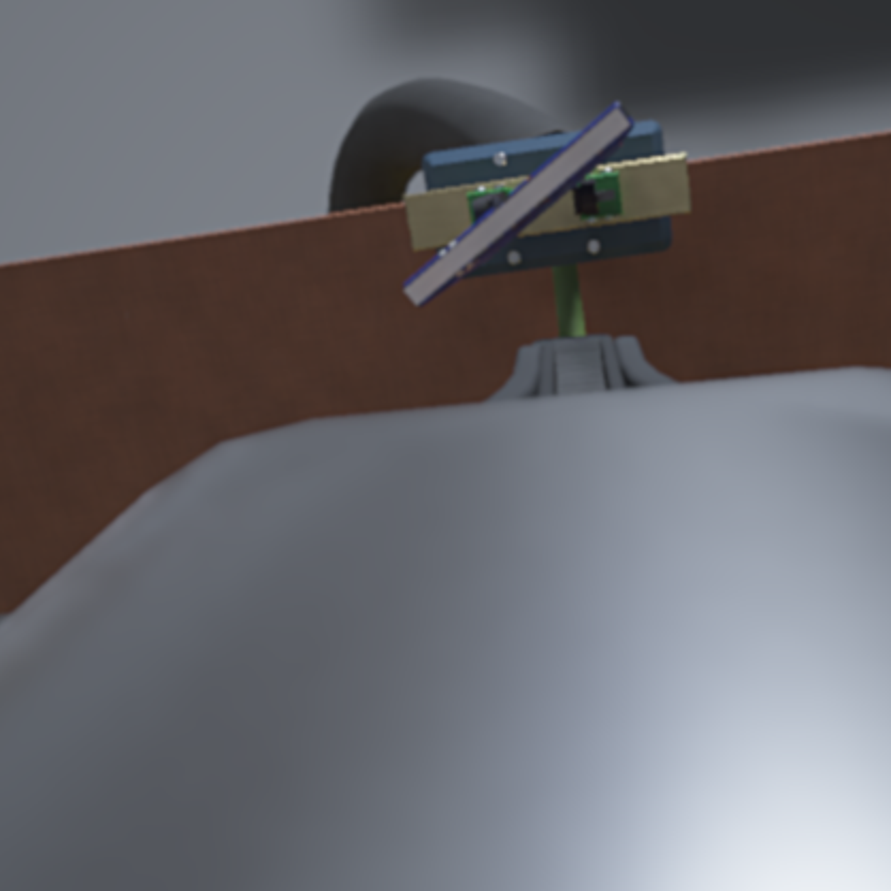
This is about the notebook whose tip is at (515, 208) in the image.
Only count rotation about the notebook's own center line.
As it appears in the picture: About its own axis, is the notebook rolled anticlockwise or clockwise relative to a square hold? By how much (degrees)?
31° anticlockwise
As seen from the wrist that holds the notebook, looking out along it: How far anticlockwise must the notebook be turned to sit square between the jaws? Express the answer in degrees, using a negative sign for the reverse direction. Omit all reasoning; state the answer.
31
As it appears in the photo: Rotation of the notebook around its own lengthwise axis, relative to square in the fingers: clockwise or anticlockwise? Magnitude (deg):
31° anticlockwise
